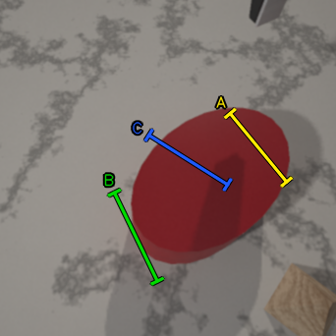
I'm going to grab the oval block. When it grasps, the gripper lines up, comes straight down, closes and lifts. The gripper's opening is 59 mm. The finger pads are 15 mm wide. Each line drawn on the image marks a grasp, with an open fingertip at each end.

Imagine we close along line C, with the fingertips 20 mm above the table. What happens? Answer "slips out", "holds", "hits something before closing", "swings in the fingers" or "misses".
hits something before closing
